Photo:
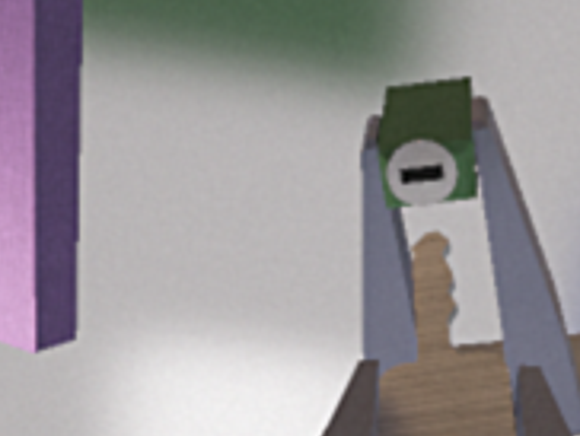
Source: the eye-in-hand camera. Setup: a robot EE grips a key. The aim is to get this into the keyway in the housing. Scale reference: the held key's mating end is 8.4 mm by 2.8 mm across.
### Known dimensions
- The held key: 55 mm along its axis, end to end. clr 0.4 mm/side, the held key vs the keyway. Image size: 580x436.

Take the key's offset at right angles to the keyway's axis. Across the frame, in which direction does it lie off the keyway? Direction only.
right

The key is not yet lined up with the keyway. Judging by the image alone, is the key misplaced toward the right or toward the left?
Toward the right

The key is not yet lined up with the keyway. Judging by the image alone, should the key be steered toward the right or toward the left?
Toward the left

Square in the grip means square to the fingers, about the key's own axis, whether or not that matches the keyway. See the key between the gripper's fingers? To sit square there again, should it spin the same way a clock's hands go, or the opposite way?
It should spin the same way as a clock's hands, by 12°.

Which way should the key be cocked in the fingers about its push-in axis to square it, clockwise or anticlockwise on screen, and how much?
clockwise, 12°

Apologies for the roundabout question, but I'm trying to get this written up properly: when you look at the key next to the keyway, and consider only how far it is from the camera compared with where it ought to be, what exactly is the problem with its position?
It's too far from the camera

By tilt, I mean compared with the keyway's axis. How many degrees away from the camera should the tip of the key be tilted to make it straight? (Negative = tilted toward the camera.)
18°

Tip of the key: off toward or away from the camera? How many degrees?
Toward, 18°

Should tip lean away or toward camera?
away

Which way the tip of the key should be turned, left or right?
It should be turned to the right.

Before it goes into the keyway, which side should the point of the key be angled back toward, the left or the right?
It should be angled back toward the right.

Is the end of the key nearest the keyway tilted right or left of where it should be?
left
